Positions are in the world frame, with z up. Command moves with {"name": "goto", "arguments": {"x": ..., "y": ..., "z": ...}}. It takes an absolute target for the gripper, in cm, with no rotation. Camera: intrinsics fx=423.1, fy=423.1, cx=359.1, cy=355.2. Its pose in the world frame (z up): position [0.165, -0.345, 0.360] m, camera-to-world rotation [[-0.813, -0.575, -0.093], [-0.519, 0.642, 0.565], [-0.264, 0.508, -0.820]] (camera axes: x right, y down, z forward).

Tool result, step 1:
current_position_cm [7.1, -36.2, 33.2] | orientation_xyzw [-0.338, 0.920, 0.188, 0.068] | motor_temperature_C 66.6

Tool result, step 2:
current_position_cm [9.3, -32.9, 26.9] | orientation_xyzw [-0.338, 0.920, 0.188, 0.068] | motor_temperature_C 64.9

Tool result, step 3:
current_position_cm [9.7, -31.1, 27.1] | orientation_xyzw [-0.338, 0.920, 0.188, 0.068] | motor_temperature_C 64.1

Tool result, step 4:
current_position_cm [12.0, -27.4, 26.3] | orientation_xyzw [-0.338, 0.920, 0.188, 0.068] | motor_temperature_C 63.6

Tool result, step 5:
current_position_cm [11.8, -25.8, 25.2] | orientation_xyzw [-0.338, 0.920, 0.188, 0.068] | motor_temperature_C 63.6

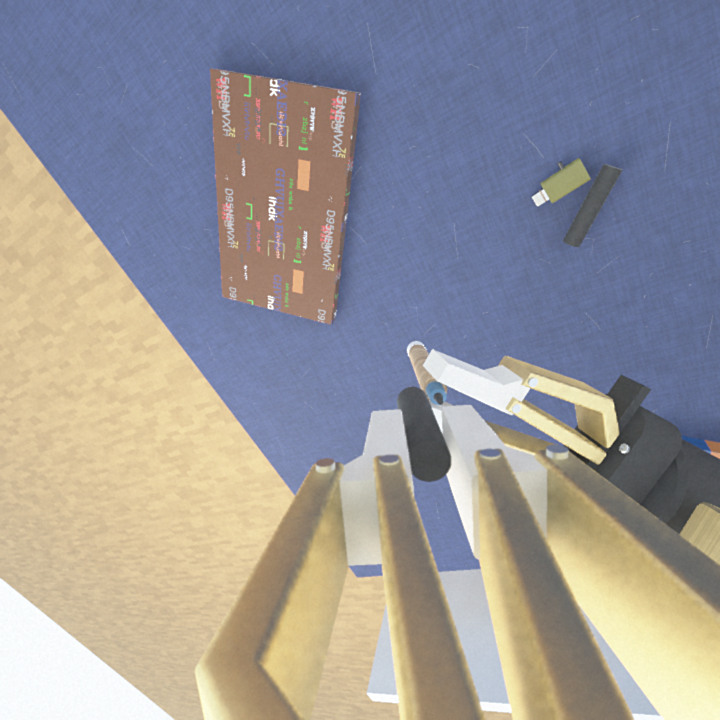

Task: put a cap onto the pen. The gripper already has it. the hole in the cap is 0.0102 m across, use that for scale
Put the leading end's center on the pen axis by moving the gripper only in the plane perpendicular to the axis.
{"name": "goto", "arguments": {"x": 10.5, "y": -26.3, "z": 25.0}}
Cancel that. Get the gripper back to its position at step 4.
{"name": "goto", "arguments": {"x": 12.0, "y": -27.4, "z": 26.3}}
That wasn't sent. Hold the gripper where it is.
{"name": "goto", "arguments": {"x": 11.8, "y": -25.8, "z": 25.2}}
